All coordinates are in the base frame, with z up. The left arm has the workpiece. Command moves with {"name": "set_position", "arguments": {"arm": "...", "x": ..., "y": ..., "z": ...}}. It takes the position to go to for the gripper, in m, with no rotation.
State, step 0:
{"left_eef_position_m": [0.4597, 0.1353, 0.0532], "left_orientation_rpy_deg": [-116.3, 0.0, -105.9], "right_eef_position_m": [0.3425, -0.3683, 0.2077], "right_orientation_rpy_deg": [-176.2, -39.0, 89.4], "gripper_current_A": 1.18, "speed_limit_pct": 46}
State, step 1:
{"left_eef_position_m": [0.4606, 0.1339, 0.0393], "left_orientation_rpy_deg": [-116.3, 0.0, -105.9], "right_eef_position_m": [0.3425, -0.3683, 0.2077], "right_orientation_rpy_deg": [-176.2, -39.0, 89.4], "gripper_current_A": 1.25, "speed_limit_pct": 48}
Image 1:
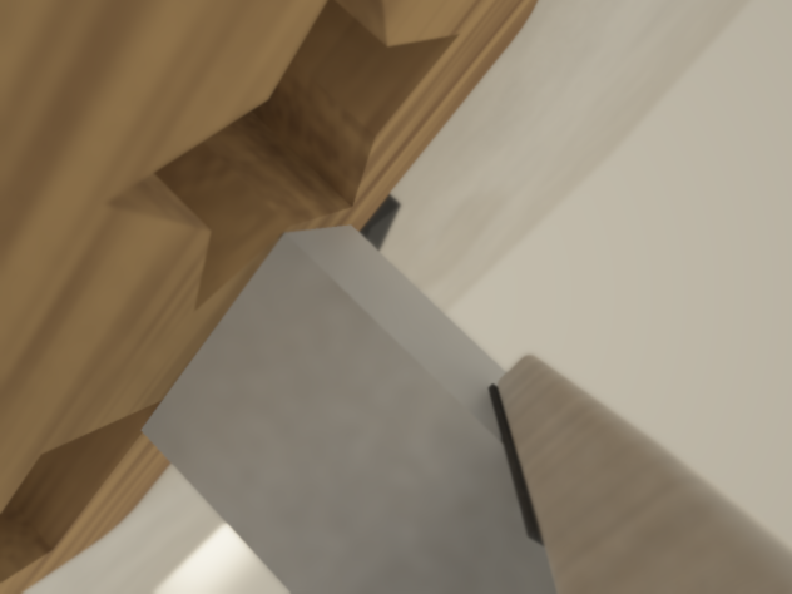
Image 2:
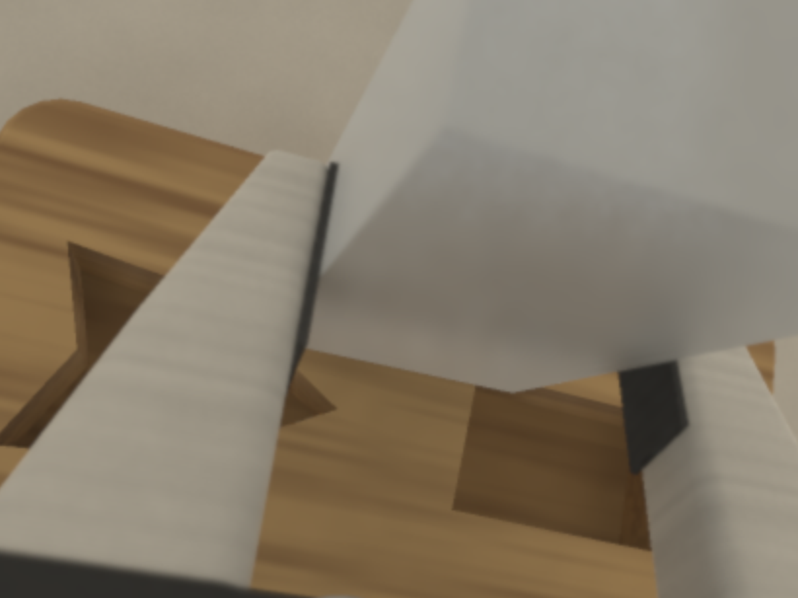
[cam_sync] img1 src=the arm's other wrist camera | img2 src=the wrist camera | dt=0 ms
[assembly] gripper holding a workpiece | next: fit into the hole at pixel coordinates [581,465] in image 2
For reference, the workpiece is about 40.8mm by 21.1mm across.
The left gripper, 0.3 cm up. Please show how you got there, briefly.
Now at [0.4606, 0.1339, 0.0393]
Move by [0.0000, 0.0000, 0.0030]
x: 0.4606 + 0.0000 = 0.4606
y: 0.1339 + 0.0000 = 0.1339
z: 0.0393 + 0.0030 = 0.0423
Final answer: {"name": "set_position", "arguments": {"arm": "left", "x": 0.4606, "y": 0.1339, "z": 0.0423}}
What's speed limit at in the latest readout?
48%
